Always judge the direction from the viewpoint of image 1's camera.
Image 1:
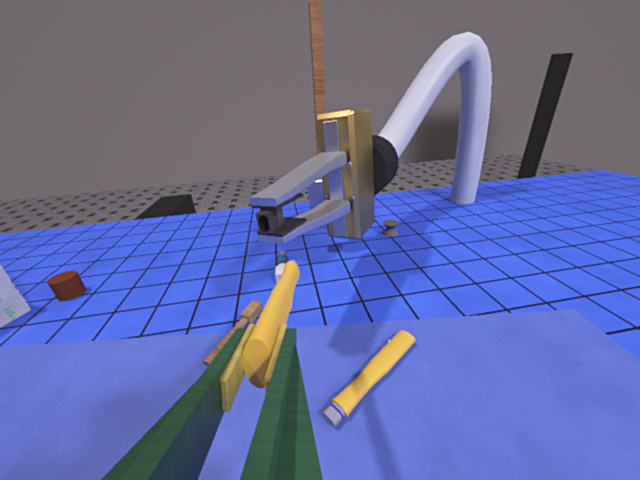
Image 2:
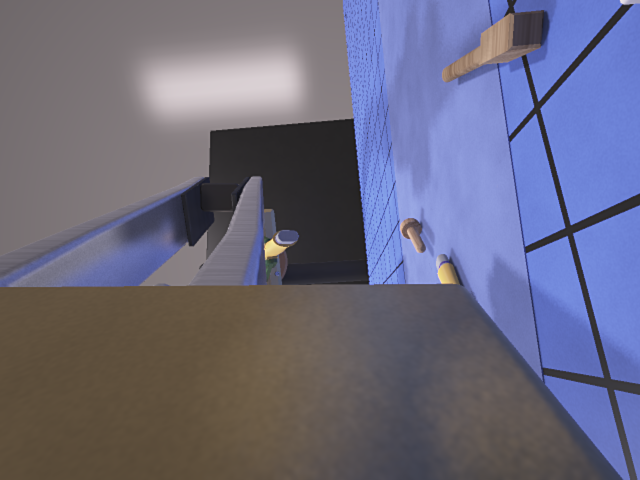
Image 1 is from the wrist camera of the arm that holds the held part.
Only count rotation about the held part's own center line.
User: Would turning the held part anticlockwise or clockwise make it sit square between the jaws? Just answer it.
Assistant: Clockwise
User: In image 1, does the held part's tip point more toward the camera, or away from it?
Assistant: Away
